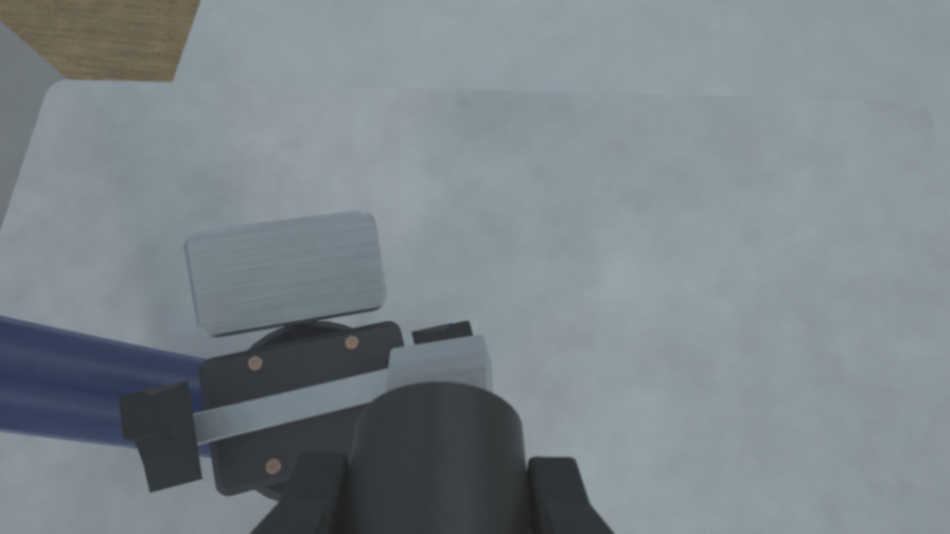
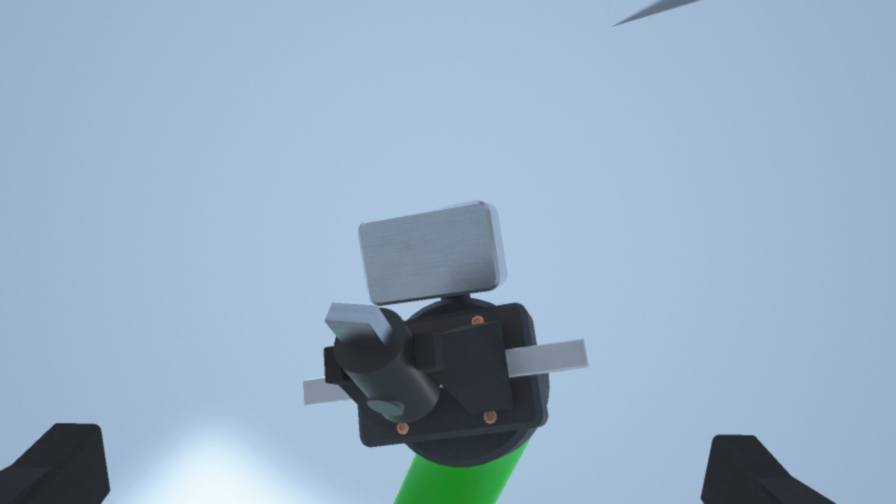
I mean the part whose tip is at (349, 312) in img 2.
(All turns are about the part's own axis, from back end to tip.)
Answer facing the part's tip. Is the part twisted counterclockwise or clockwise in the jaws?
clockwise
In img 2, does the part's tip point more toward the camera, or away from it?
toward
